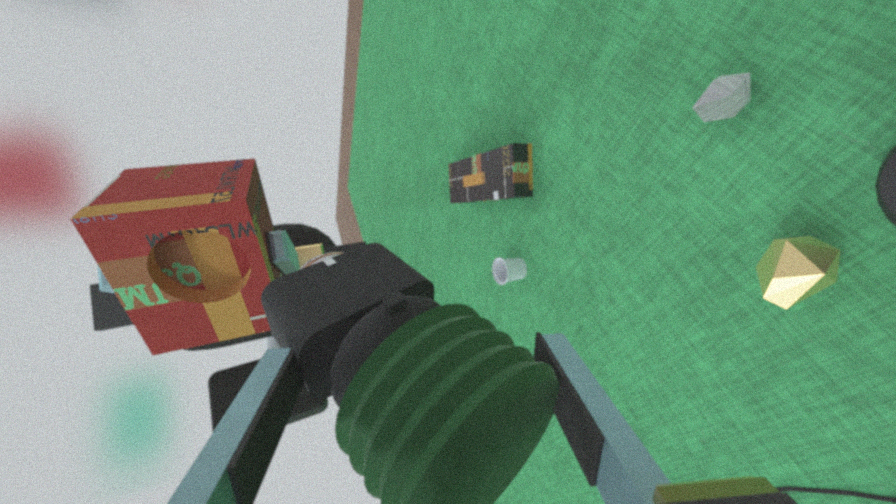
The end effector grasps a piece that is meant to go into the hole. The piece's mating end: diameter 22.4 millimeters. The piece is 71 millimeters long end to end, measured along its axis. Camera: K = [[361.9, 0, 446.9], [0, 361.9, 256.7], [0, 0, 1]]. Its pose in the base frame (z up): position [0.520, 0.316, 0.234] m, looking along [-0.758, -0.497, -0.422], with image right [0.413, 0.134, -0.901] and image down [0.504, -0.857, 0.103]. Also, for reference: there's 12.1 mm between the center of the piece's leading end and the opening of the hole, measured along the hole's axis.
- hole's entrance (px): (201, 268)
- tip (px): (322, 279)
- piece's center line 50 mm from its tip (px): (425, 388)
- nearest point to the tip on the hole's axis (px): (193, 292)
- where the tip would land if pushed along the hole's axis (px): (319, 258)
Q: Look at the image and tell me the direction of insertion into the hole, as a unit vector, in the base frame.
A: [-1.00, 0.00, -0.07]
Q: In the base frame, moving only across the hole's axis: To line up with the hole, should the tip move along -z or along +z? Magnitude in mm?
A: +z, 33 mm
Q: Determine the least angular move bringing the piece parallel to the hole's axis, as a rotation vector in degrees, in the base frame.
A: [0, -21, -1]
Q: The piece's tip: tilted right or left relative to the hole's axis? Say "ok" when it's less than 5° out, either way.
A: left
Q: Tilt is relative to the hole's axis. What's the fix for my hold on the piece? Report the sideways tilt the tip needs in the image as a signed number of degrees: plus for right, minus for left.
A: 20°
